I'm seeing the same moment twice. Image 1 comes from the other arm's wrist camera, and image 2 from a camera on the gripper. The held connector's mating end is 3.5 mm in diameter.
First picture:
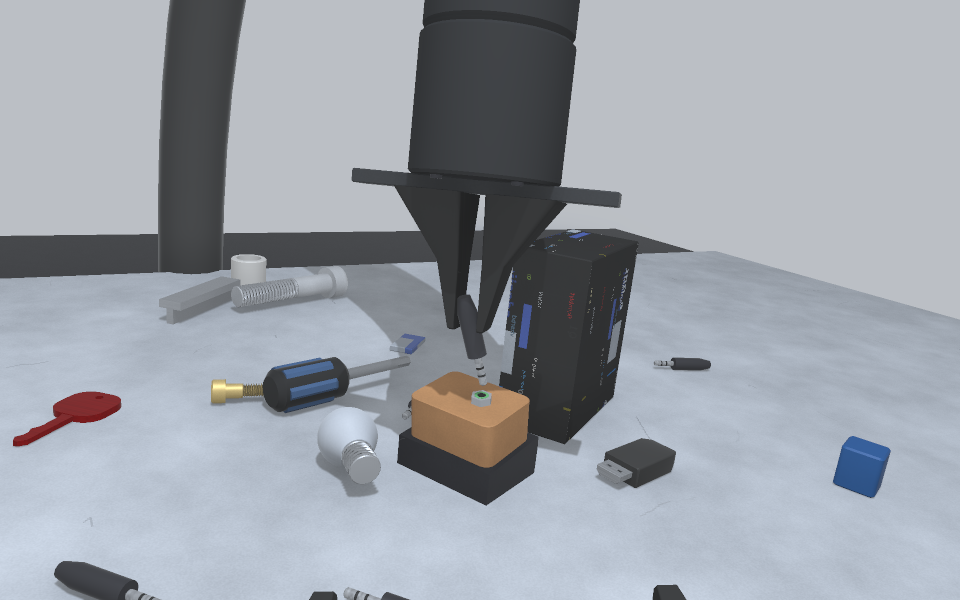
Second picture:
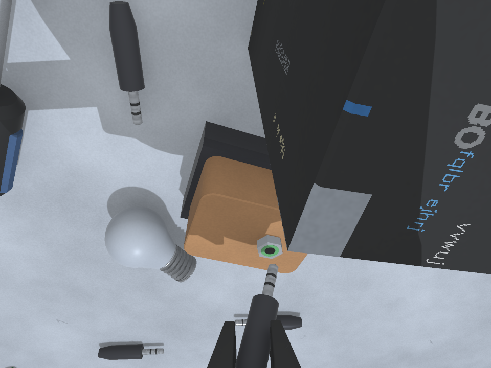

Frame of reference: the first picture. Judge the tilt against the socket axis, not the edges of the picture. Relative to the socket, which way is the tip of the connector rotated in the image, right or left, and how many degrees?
Right, 14 degrees
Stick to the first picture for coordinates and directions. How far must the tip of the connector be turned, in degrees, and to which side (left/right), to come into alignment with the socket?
14 degrees, left
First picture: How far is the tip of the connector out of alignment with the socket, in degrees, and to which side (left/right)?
14 degrees, right
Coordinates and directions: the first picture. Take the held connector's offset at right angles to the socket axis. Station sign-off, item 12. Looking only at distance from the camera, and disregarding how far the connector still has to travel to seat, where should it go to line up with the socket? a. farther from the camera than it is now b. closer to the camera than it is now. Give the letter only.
a
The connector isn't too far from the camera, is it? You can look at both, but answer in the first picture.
No, it isn't.
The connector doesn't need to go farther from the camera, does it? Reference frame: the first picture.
Yes, it does.
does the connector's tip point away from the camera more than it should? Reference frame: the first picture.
no
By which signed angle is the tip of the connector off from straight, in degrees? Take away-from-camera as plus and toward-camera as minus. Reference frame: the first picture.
-4°
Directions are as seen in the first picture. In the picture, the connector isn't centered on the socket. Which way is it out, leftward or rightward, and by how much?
Rightward, 0.7 mm
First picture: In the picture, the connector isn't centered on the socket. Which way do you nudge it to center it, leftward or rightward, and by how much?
Leftward, 0.7 mm
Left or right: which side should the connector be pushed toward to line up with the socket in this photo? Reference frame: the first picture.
left
